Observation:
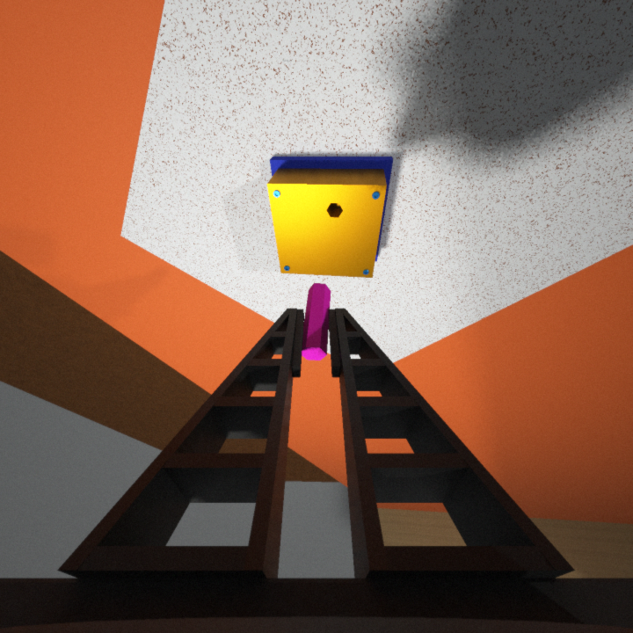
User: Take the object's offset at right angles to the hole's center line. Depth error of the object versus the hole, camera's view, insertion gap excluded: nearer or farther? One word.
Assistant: nearer
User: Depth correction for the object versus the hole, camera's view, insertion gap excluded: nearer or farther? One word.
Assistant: farther
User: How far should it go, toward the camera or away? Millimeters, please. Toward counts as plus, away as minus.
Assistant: -3 mm
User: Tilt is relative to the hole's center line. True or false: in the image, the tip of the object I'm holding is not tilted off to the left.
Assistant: False
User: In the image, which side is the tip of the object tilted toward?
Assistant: Left
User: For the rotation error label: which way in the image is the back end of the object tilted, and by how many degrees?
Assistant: Right, 3°
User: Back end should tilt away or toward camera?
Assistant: toward
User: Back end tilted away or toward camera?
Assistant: away
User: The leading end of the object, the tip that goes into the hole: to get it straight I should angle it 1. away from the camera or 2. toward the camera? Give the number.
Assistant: 1
